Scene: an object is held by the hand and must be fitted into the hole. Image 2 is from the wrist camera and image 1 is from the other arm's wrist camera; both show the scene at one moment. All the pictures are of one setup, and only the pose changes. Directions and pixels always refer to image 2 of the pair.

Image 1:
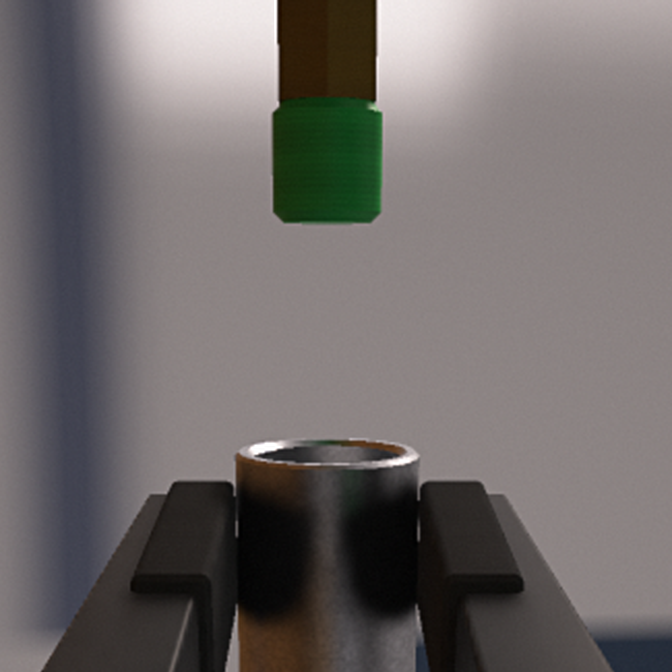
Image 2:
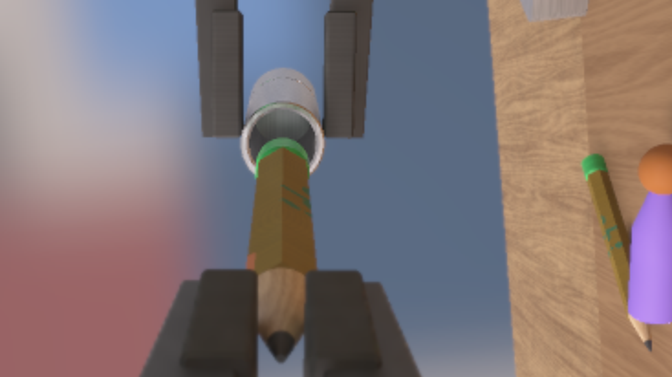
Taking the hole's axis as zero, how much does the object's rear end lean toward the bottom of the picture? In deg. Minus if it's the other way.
0.0
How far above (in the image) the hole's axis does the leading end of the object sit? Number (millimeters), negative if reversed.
0
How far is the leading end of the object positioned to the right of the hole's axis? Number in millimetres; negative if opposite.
0
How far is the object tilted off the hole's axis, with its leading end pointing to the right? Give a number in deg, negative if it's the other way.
0.0

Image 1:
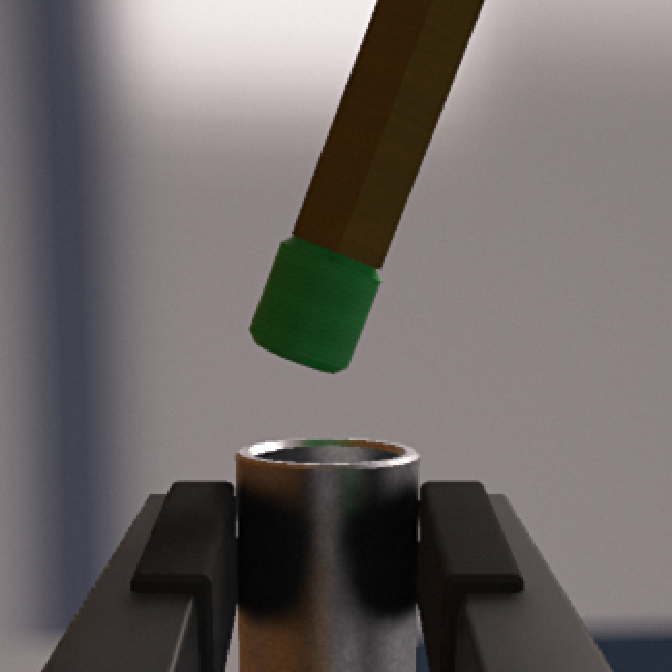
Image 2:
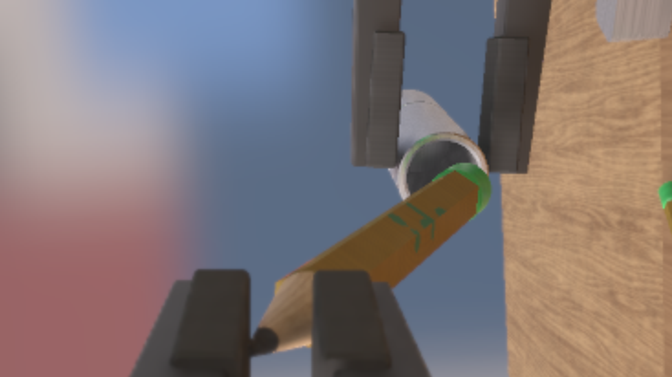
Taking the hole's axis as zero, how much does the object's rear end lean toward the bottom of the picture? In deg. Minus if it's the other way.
-2.1
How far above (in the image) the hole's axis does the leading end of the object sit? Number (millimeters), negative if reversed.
0
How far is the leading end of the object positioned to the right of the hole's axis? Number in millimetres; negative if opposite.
+3
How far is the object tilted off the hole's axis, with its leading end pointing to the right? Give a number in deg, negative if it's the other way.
+21.0

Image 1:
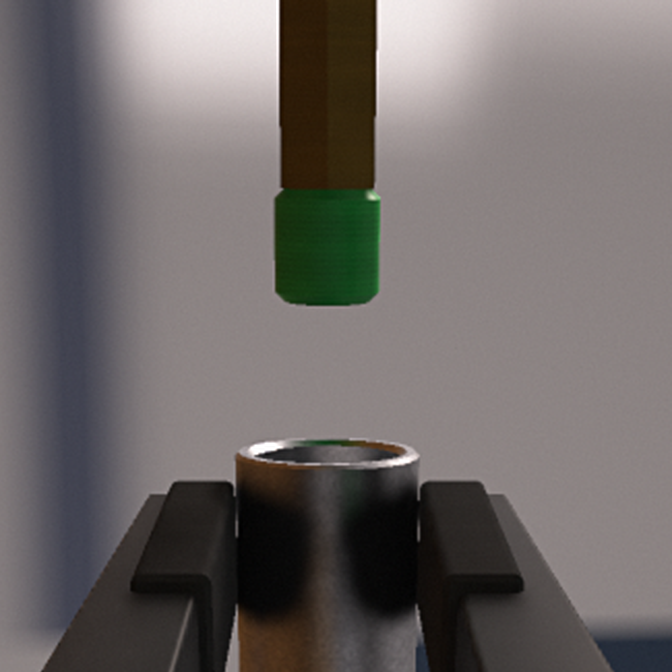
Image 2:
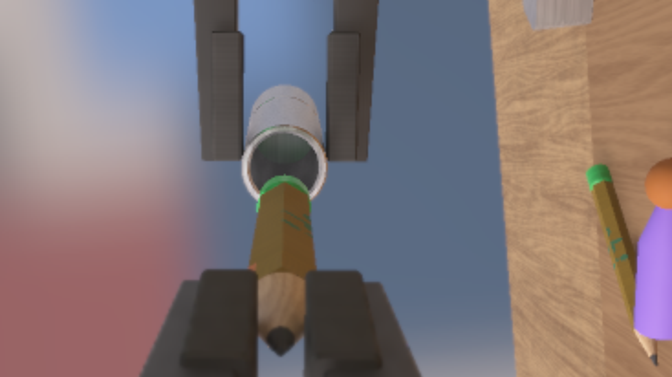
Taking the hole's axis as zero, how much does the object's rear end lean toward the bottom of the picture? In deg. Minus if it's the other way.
-4.5
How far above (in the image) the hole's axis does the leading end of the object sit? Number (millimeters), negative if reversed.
-4
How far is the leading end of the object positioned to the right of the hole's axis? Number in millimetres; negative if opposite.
0
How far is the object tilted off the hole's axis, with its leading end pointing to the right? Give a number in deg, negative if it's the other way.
+0.2

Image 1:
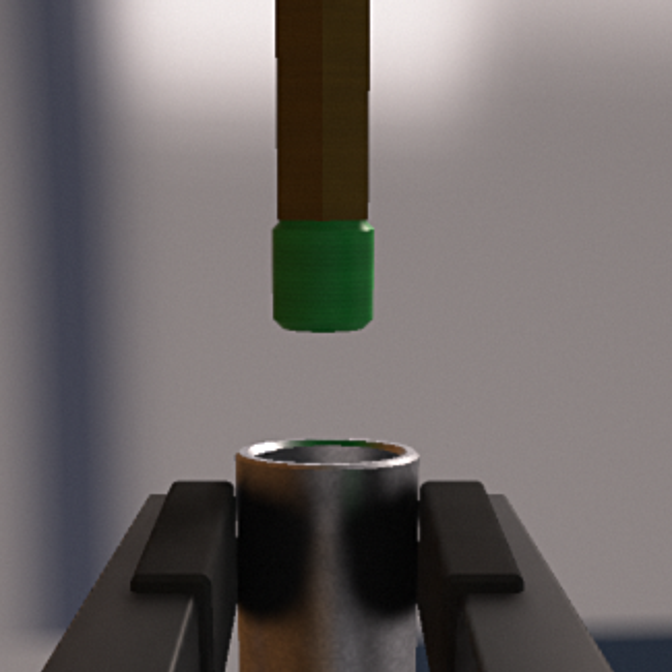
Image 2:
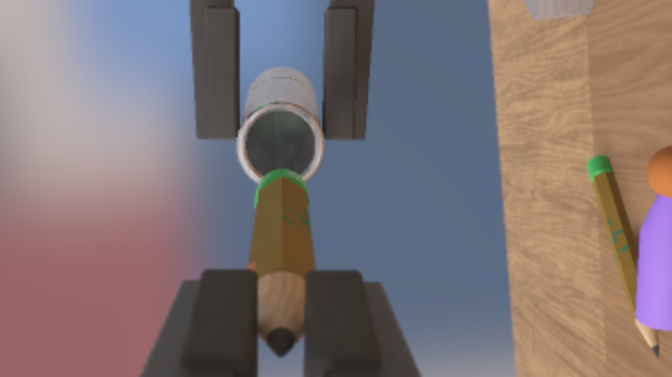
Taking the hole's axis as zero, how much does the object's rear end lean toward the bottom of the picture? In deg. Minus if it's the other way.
-3.6
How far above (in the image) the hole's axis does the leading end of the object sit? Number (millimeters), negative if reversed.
-8
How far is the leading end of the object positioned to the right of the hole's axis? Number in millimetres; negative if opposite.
0
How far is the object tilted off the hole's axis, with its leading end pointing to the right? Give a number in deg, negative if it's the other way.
0.0
